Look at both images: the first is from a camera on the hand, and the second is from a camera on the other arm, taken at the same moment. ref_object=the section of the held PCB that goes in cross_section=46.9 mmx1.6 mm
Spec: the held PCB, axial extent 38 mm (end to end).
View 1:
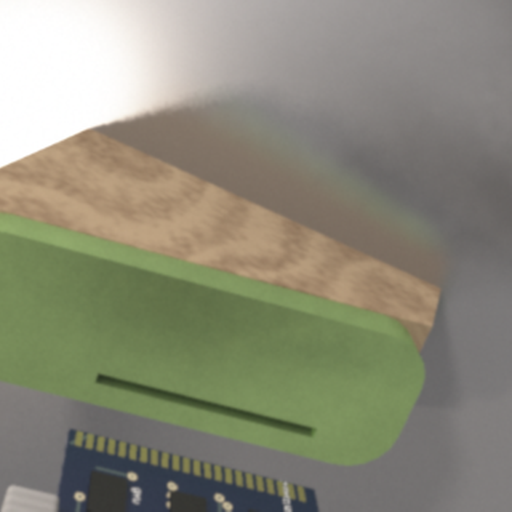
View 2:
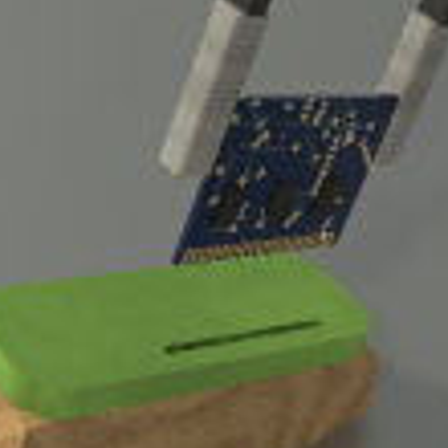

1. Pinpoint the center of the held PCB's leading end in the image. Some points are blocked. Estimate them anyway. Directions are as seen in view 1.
(192, 461)

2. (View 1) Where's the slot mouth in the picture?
(207, 406)

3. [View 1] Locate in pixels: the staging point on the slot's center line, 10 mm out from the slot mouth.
(209, 439)

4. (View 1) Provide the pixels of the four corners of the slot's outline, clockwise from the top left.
(98, 373), (317, 428), (313, 437), (95, 382)

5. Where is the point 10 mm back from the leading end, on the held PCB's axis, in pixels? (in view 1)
(193, 503)

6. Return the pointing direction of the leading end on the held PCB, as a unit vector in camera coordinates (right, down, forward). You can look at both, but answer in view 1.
[0.01, -0.34, 0.94]

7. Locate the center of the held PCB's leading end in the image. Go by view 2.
(257, 253)

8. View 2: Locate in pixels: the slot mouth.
(248, 335)

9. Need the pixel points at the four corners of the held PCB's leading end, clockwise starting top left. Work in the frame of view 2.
(172, 262), (329, 241), (334, 246), (176, 266)

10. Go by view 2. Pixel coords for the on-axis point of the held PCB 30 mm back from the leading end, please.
(308, 130)

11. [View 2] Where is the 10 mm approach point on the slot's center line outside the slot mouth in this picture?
(264, 298)

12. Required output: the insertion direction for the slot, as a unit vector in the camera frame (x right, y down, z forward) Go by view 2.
[-0.31, 0.82, 0.48]

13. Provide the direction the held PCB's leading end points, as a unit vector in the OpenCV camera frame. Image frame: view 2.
[-0.31, 0.82, 0.49]

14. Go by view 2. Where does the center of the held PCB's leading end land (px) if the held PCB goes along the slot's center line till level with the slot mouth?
(225, 330)

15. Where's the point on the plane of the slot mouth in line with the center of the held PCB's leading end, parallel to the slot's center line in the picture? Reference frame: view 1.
(190, 390)

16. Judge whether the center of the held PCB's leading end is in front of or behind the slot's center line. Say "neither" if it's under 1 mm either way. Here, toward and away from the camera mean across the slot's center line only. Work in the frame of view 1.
In front

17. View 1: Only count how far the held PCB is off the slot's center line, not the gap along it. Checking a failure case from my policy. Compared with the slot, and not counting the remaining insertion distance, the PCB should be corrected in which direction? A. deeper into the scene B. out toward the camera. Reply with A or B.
A

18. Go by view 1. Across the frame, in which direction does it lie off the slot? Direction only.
left

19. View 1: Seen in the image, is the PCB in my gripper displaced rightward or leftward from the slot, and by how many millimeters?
Leftward, 3 mm

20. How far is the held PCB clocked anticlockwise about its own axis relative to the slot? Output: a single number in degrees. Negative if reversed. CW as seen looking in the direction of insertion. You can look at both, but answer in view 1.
0.0
